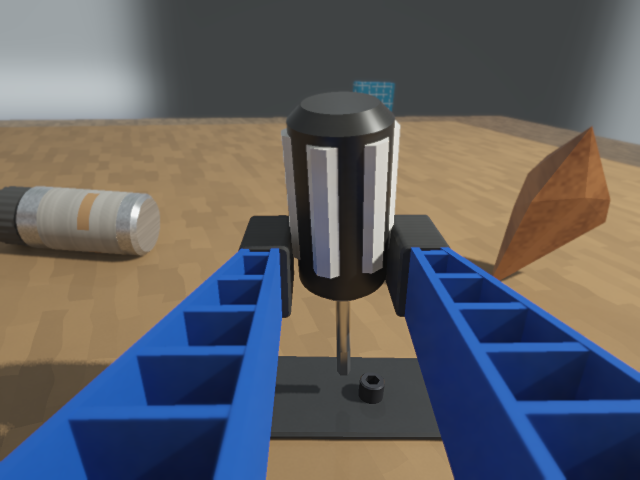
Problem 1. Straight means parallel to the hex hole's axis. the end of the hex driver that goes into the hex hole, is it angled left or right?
right
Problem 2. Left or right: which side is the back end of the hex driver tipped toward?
Left
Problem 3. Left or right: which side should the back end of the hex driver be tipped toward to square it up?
Right
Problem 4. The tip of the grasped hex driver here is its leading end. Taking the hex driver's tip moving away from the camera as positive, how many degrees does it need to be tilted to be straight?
-10°
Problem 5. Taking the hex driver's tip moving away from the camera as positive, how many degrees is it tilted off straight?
10°
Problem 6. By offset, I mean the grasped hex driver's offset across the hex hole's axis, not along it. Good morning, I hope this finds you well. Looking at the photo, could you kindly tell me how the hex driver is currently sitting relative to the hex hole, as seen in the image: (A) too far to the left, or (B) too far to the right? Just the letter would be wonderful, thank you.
A
